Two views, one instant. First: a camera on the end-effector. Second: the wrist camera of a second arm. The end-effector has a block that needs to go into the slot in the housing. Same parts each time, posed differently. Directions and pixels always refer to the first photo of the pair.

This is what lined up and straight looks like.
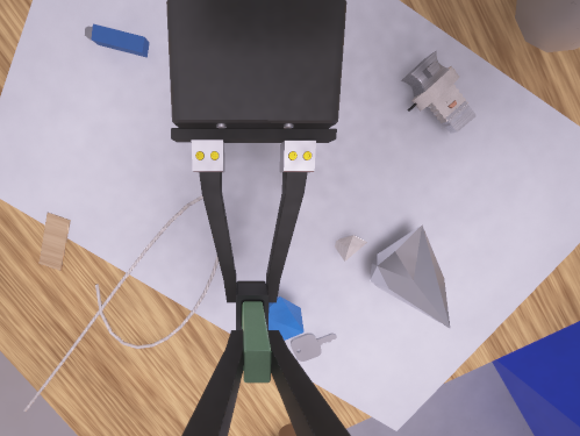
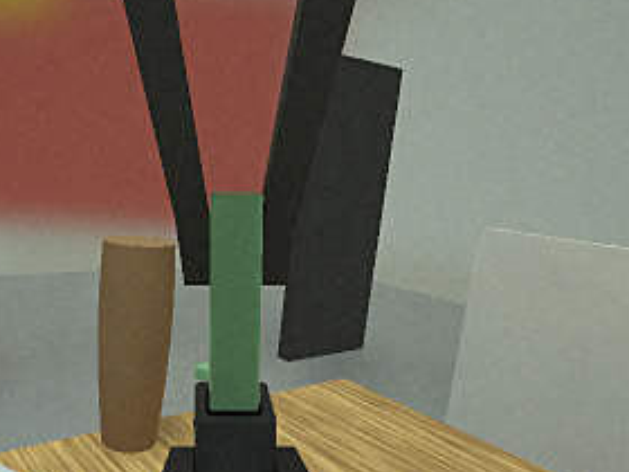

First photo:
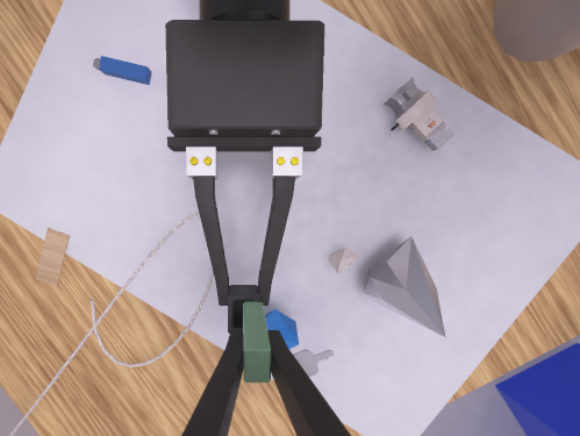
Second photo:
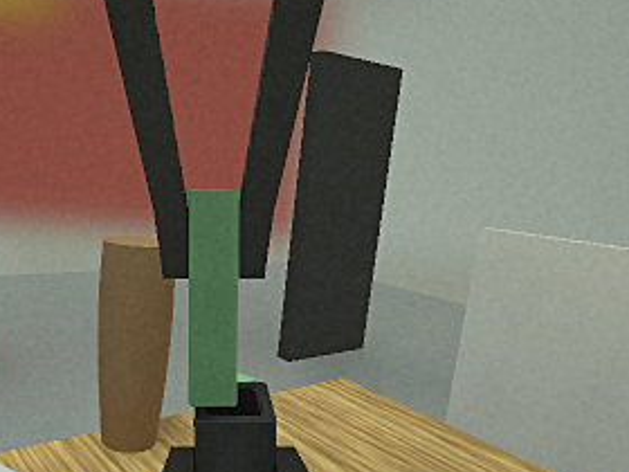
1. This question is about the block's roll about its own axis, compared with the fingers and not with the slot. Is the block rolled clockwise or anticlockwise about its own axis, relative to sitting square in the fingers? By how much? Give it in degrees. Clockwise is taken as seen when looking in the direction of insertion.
0 degrees
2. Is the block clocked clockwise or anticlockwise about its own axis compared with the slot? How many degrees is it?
0 degrees
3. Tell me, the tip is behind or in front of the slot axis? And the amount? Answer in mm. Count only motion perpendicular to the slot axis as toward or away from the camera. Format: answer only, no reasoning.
0.0 mm
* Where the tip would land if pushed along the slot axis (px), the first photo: [252, 313]

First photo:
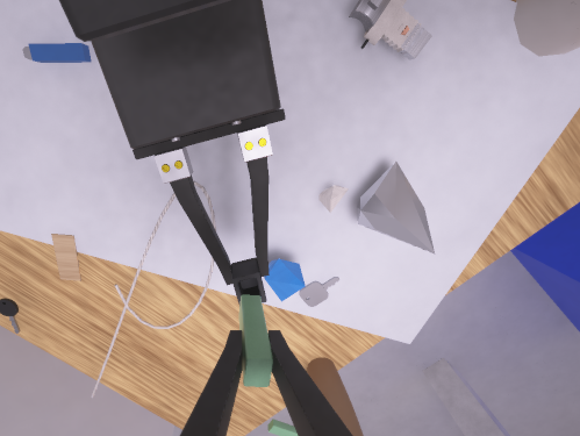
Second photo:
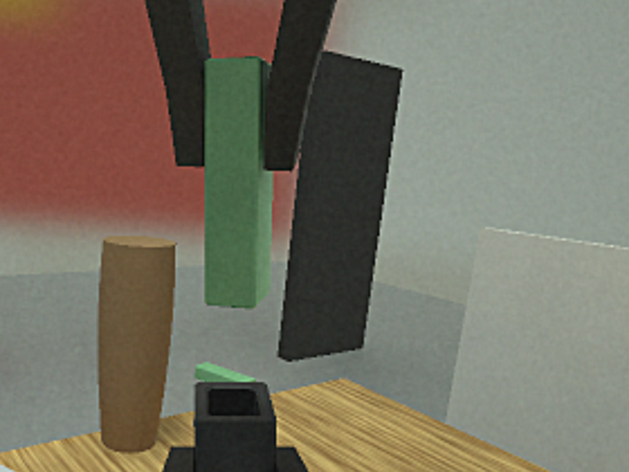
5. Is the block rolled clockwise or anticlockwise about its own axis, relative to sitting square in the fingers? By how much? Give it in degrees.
5 degrees clockwise
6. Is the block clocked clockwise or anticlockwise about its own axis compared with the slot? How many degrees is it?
19 degrees clockwise
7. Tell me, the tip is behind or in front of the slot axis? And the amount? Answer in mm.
6.3 mm in front
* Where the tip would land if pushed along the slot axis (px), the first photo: [246, 283]

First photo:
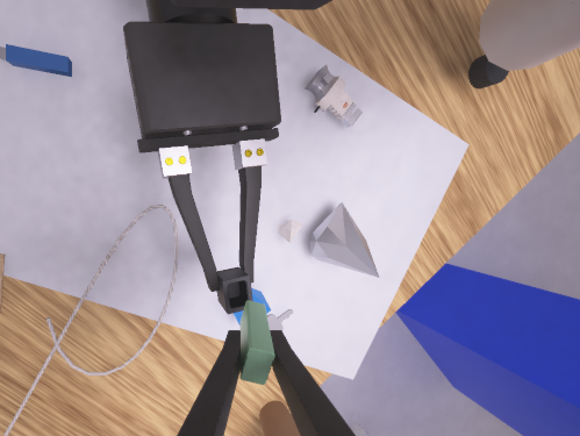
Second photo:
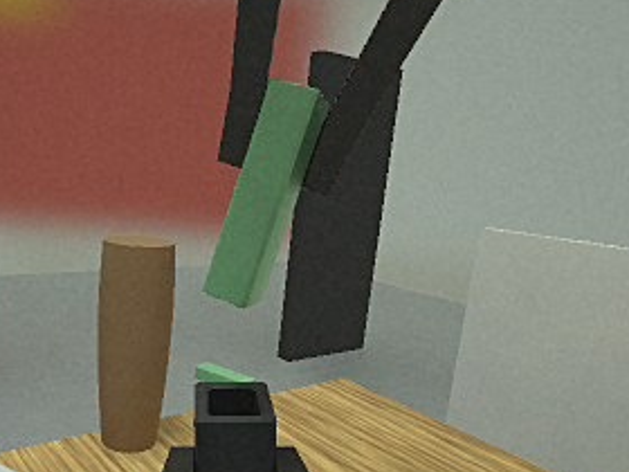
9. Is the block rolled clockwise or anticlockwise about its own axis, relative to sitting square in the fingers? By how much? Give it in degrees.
15 degrees clockwise
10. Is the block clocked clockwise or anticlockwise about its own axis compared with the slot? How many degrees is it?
22 degrees clockwise
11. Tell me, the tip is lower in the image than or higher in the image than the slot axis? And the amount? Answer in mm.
3.6 mm lower
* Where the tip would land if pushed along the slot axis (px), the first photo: [239, 299]

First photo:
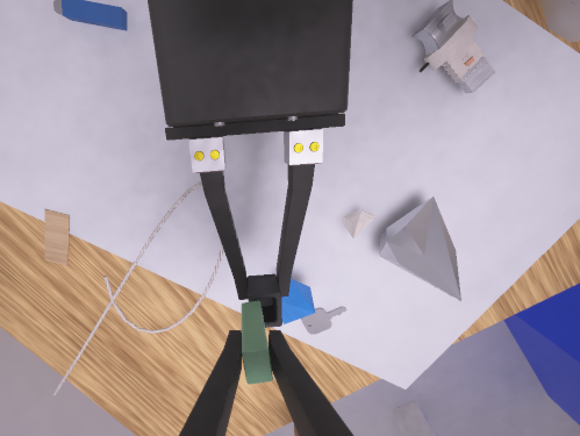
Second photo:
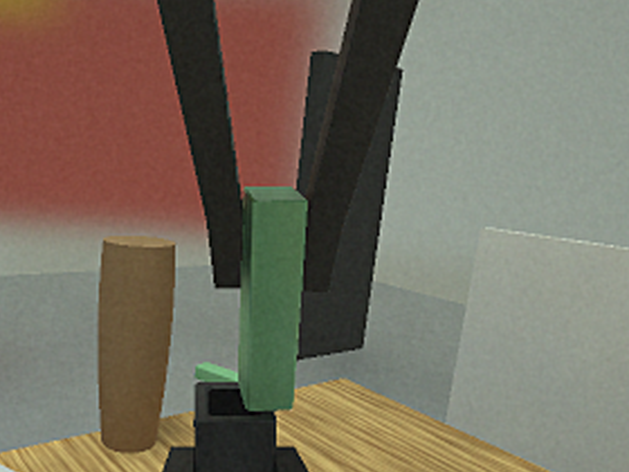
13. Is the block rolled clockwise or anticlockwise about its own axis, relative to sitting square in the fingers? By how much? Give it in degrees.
9 degrees anticlockwise
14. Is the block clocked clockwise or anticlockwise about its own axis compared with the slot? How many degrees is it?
5 degrees anticlockwise
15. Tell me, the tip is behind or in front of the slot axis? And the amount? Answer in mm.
0.1 mm behind
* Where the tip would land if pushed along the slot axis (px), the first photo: [252, 312]

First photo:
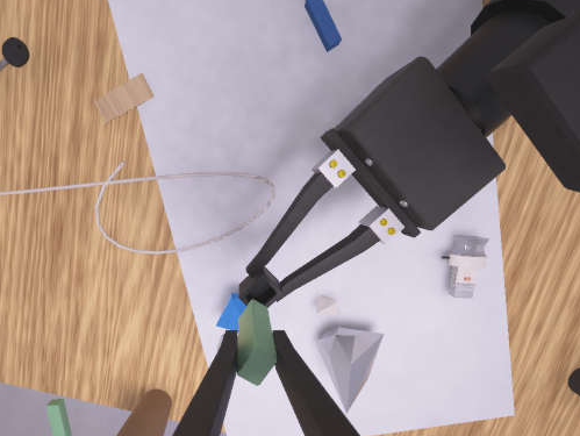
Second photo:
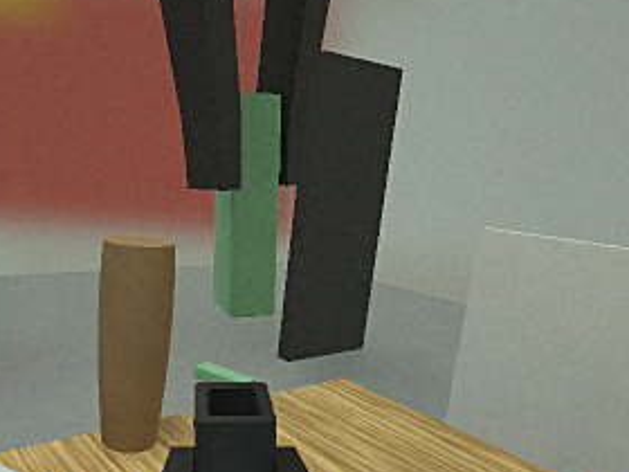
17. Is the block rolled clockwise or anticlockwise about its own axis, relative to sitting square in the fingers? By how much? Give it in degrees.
31 degrees clockwise
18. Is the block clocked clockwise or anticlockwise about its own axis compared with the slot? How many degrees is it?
14 degrees anticlockwise
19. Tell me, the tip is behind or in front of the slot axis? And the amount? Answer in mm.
1.4 mm behind
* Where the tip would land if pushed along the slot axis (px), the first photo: [251, 299]
